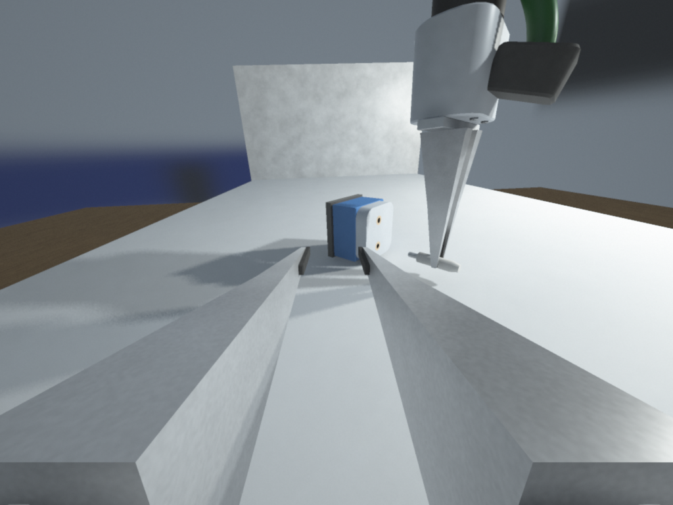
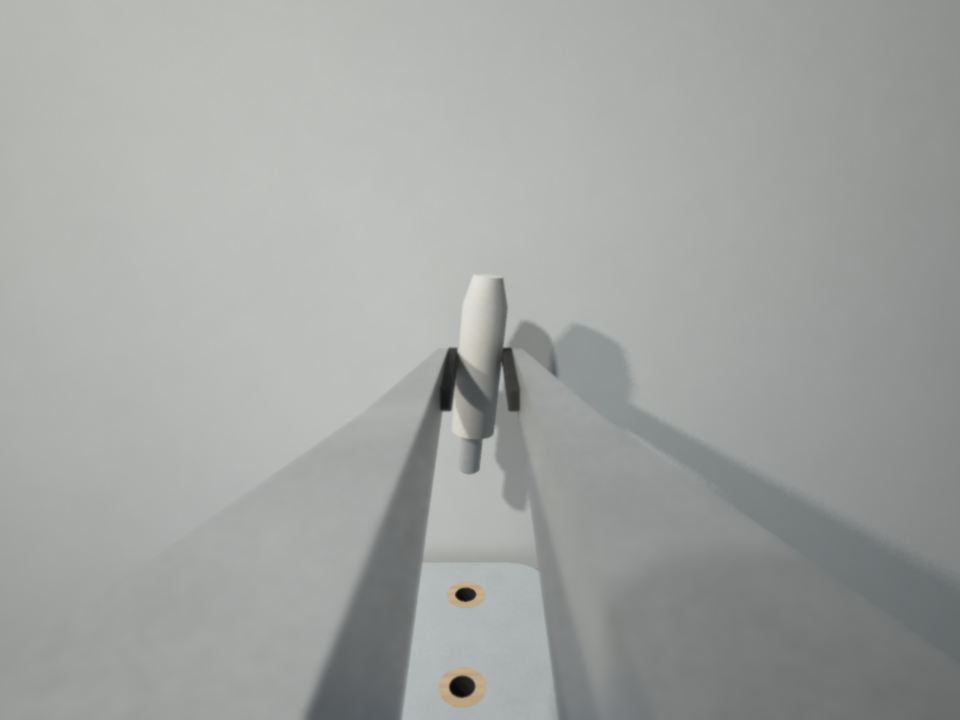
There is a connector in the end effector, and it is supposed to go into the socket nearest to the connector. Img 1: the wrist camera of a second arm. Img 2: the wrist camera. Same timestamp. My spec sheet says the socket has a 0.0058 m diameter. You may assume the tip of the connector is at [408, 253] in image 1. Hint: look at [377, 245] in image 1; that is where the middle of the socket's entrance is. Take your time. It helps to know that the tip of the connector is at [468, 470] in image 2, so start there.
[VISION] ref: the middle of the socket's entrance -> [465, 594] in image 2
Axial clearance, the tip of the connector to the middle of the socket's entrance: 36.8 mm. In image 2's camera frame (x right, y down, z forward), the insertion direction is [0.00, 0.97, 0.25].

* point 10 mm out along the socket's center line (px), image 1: [385, 247]
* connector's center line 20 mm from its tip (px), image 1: [427, 259]
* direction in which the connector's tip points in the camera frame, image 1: [-0.69, -0.26, 0.67]
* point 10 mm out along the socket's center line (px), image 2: [465, 562]
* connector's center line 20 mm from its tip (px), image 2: [476, 396]
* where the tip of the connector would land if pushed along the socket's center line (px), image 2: [469, 594]
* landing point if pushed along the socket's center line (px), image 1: [377, 246]

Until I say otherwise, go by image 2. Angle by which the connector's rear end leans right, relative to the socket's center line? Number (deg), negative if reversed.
6

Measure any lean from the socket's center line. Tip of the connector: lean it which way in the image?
Right
